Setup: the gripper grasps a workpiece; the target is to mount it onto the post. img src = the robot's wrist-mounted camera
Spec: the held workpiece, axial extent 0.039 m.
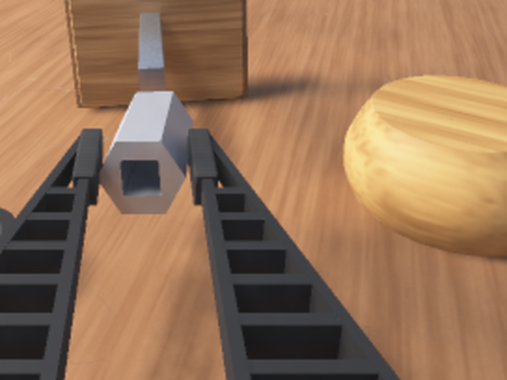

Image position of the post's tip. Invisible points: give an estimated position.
(152, 80)
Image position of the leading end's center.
(157, 121)
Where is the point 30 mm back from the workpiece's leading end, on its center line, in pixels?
(145, 162)
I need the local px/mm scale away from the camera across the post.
2.5
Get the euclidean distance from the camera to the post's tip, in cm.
21.3 cm
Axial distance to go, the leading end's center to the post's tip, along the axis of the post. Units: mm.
25.9 mm
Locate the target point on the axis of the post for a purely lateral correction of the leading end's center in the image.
(153, 114)
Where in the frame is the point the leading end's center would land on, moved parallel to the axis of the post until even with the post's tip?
(155, 86)
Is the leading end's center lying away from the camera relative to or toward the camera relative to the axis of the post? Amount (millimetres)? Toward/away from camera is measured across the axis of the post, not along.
away, 2.5 mm
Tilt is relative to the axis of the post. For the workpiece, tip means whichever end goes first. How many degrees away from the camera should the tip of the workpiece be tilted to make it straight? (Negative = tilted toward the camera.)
-7°
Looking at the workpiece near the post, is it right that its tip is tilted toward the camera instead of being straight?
No
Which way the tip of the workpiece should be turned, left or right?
It should be turned to the left.
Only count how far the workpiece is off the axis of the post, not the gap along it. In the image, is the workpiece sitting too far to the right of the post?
Yes
